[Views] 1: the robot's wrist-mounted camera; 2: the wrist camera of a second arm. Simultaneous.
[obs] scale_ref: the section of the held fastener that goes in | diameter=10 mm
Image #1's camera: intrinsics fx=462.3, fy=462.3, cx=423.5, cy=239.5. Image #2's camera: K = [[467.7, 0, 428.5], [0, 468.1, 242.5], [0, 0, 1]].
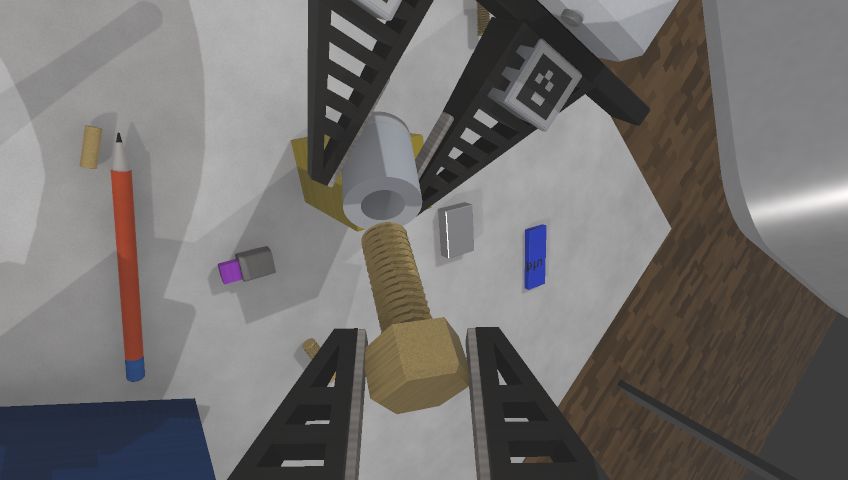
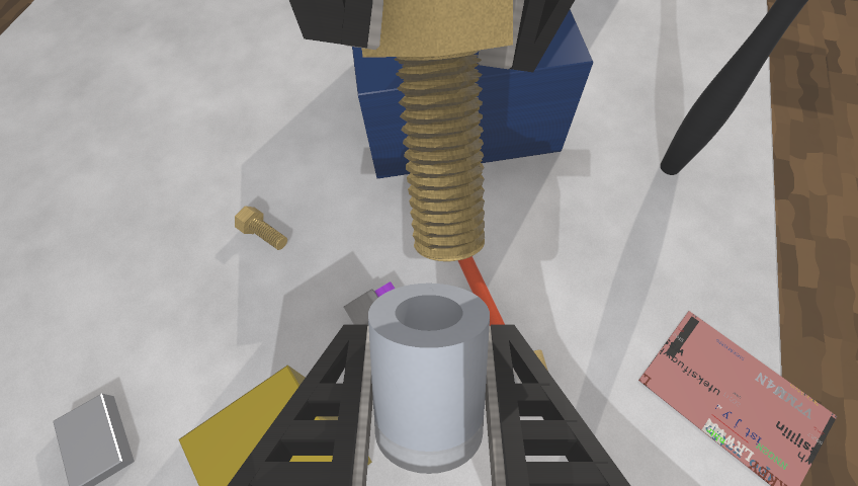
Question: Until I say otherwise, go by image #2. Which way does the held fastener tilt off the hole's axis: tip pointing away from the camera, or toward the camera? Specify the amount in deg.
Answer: Away, 5 deg

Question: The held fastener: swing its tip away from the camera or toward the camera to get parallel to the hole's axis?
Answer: Toward

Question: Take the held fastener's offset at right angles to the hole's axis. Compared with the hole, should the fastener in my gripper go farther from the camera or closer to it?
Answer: It should go farther from the camera.

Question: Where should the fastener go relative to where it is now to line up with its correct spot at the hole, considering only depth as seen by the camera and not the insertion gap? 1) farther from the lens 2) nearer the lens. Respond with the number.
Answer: 1

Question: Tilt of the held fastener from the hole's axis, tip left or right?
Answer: Right

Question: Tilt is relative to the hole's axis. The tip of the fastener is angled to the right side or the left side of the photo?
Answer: It is angled to the right side.

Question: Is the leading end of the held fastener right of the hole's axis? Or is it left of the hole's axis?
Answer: Right

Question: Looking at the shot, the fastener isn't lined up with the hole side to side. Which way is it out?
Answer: Right
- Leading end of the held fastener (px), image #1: (383, 236)
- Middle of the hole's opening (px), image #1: (383, 205)
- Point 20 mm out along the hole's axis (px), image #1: (391, 276)
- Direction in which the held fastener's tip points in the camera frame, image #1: [-0.25, -0.75, 0.61]
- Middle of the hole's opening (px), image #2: (429, 311)
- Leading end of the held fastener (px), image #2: (449, 244)
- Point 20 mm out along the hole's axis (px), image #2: (429, 184)
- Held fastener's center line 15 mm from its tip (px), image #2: (442, 137)
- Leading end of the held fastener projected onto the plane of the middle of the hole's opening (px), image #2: (448, 320)
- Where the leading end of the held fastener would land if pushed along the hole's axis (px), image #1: (379, 194)

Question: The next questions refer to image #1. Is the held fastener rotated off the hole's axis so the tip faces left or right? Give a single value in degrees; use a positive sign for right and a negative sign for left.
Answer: -7
